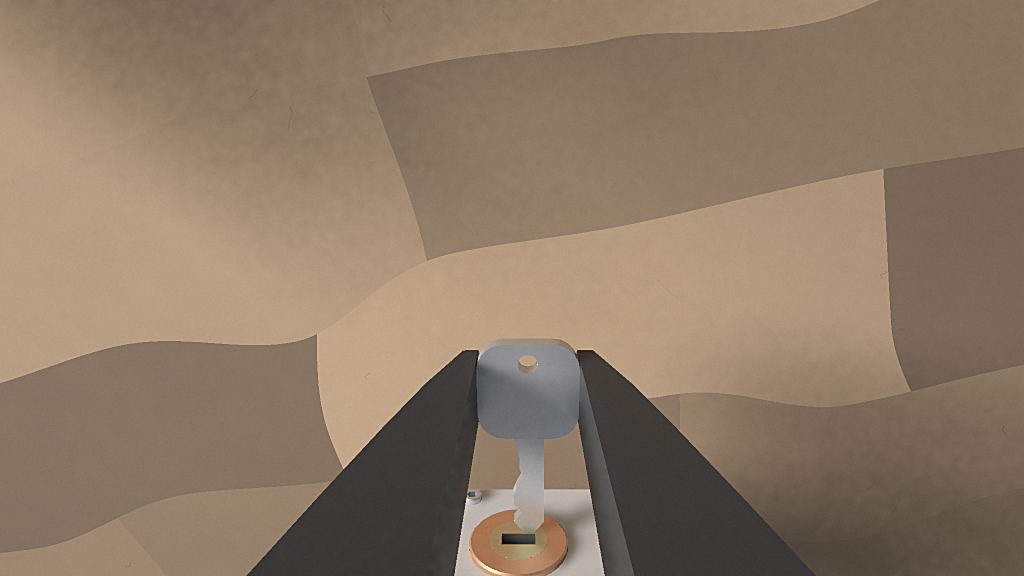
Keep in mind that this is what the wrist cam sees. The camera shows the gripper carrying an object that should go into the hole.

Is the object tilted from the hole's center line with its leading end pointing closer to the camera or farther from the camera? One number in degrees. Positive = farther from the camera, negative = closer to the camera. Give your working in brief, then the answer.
Leading end at x=528, y=528
30 mm back along its center line: x=528, y=407
If it were straight, that would be at x=527, y=405
The difference has a component of 1.4 px closer to the camera
At about 2.14 px/mm, that's 1.4 / 2.14 = 0.7 mm
Its rear end leans asin(0.7 / 30) = 1° that way, so its leading end points farther from the camera
So: 1

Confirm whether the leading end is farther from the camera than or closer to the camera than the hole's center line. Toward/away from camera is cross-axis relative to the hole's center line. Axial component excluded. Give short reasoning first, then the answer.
Leading end at x=528, y=528, hole at x=518, y=539
Gap along the axis ≈ 1.1 mm
Pushed straight in, it lands at x=528, y=533
Its miss has a component of 6.0 px farther from the camera
Scale that way ≈ 3.03 px/mm
Offset = 6.0 / 3.03 = 2.0 mm
So: Farther

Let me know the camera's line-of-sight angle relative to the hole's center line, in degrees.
52 degrees

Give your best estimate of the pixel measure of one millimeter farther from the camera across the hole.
3.1

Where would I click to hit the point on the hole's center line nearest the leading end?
x=518, y=534

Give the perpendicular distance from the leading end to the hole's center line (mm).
3.1 mm
